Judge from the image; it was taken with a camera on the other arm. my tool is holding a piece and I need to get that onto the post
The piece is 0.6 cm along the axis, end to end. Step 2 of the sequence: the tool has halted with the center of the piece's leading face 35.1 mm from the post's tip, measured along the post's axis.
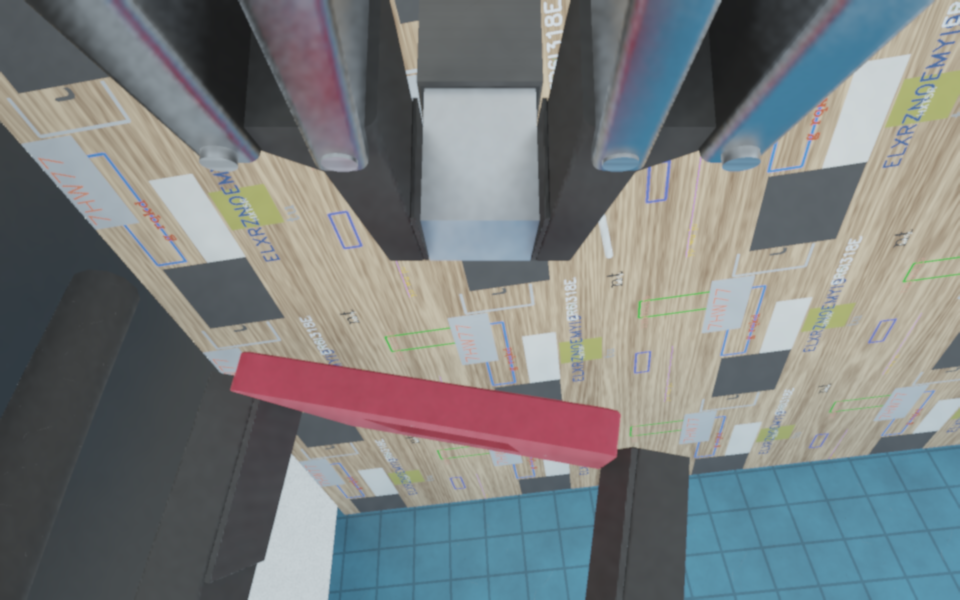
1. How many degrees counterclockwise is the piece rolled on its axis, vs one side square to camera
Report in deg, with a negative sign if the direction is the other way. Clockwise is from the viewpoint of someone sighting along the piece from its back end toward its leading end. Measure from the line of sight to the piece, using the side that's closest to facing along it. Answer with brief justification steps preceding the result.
Across its leading end, its midline runs from (311, 380) to (609, 429)
Square to the camera, that would run from (301, 376) to (604, 432)
So it's rolled about 12° counterclockwise
Answer: 12

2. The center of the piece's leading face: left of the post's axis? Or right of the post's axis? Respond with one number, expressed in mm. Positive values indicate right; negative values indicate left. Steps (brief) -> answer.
Leading end at (453, 404), post at (479, 242)
Gap along the axis ≈ 35.1 mm
Pushed straight on, it lands at (455, 221)
Its miss has a component of 24.3 px left
Scale that way ≈ 4.93 px/mm
Offset = 24.3 / 4.93 = 4.9 mm
Answer: -4.9

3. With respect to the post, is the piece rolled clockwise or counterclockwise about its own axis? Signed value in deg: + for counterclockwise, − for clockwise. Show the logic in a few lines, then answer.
Across its leading end, its midline runs from (311, 380) to (609, 429)
Matched to the post, that would run from (303, 377) to (606, 431)
So it's rolled about 8° counterclockwise
Answer: 8

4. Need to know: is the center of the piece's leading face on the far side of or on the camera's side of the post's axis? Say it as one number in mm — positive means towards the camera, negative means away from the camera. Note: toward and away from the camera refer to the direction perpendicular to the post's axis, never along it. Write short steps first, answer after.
Leading end at (453, 404), post at (479, 242)
Gap along the axis ≈ 35.1 mm
Pushed straight on, it lands at (455, 221)
Its miss has a component of 20.2 px towards the camera
Scale that way ≈ 1.87 px/mm
Offset = 20.2 / 1.87 = 10.8 mm
Answer: 10.8

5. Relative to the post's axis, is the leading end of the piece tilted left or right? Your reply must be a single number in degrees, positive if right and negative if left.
10

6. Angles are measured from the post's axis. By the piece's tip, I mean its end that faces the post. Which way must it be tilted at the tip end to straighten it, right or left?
left

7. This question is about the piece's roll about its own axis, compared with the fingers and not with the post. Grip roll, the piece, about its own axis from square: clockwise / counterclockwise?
counterclockwise

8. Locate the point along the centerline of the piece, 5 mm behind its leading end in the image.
(448, 432)

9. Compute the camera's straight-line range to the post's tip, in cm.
12.9 cm

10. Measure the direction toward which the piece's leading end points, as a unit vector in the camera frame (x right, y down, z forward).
[0.17, -0.95, 0.27]
